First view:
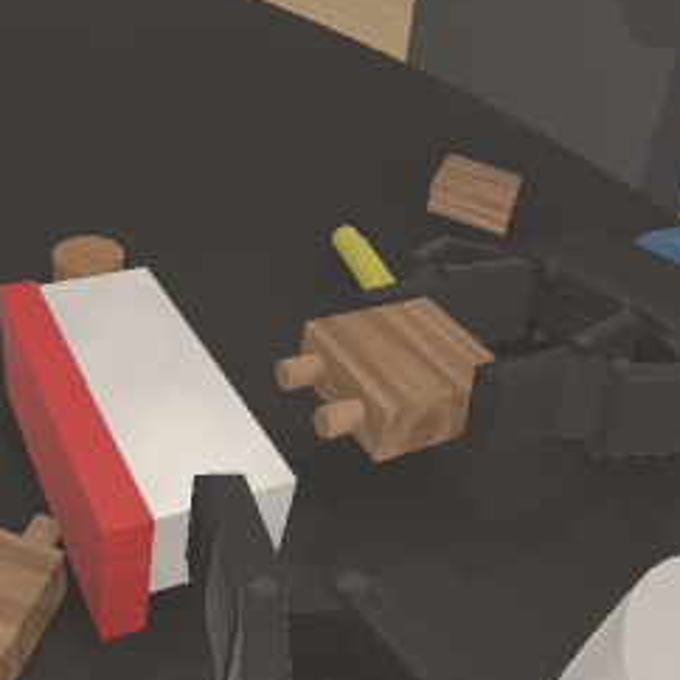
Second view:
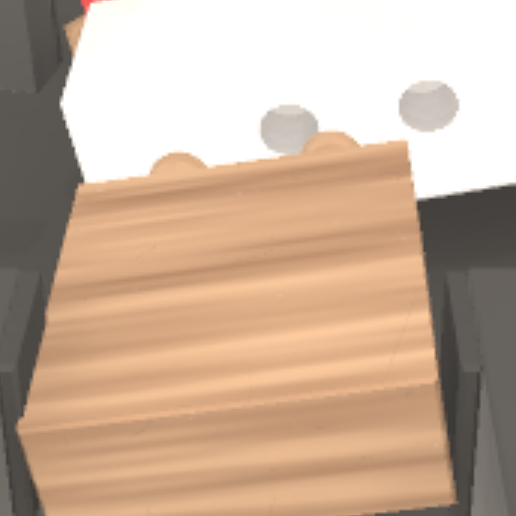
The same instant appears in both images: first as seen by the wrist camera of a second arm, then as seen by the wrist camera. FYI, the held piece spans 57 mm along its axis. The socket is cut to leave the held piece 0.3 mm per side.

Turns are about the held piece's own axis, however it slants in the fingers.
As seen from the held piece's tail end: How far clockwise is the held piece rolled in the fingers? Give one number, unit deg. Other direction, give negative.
-9

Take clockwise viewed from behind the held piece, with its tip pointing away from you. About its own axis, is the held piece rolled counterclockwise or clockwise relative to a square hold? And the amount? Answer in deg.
Counterclockwise, 9 deg
